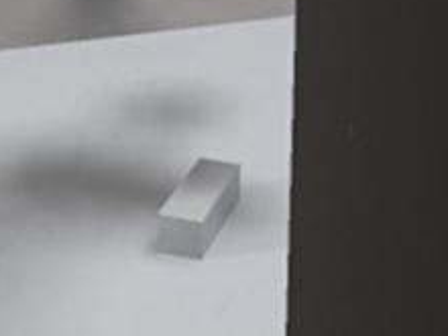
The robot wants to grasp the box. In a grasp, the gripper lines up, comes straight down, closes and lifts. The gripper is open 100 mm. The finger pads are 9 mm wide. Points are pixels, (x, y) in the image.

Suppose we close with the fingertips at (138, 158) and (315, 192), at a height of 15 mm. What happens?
It's held firmly, and lifts cleanly.
